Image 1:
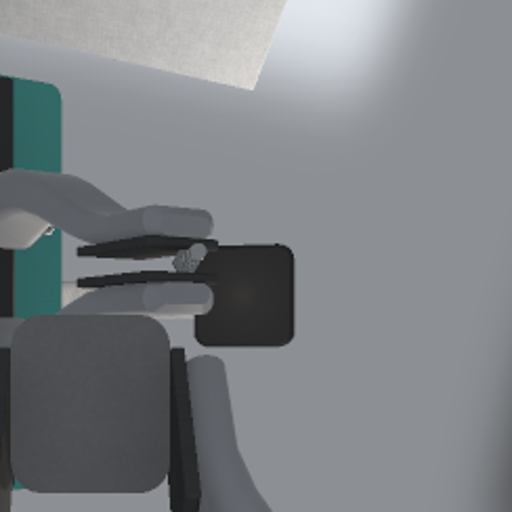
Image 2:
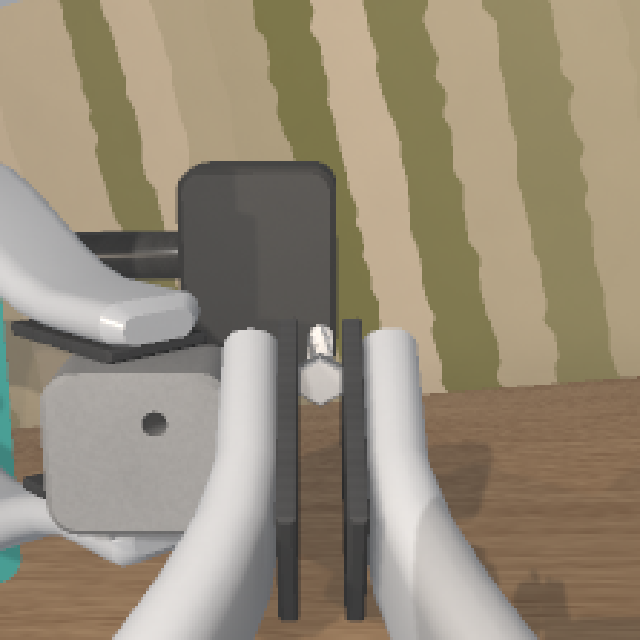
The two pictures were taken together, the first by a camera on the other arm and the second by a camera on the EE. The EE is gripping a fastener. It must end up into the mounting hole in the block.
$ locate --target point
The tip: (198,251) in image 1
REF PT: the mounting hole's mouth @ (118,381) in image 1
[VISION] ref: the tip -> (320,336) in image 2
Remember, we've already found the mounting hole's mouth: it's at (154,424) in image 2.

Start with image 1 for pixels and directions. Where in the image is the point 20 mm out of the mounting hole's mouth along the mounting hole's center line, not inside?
(114,375)
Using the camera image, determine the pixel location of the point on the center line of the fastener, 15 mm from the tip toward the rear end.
(188,259)
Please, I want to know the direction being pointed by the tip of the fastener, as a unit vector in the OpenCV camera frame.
[0.00, 0.02, -1.00]
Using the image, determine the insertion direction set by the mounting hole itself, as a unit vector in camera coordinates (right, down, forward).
[0.00, 0.03, -1.00]
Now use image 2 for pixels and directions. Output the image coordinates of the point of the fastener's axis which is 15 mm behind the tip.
(320,366)
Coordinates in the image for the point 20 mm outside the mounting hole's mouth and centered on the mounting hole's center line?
(133,474)
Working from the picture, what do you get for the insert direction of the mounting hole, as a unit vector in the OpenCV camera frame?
[0.01, -0.25, 0.97]
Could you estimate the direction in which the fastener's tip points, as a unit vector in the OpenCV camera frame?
[0.02, -0.25, 0.97]
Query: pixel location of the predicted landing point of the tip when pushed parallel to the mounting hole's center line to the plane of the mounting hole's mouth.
(320,318)
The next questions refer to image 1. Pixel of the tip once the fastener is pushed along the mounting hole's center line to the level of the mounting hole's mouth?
(206,244)
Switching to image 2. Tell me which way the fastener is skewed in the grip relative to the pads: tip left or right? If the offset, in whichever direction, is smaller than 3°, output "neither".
neither
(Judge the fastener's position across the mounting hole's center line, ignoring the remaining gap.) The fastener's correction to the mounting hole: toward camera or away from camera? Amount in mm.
Away from camera, 19.6 mm.
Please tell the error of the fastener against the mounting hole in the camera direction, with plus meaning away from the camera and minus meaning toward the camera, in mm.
-19.6 mm
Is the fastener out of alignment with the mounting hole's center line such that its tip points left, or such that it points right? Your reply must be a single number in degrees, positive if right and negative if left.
1
